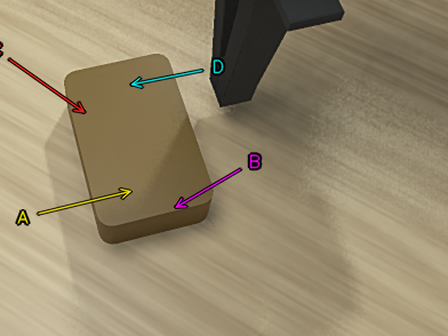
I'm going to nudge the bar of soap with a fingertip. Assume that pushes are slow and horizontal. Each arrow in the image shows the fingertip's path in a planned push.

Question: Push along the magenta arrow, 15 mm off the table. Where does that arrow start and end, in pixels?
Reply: From [240, 169] to [176, 207]

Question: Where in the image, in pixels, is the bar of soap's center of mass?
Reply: [135, 145]

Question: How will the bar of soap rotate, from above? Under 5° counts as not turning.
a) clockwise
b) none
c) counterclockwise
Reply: a
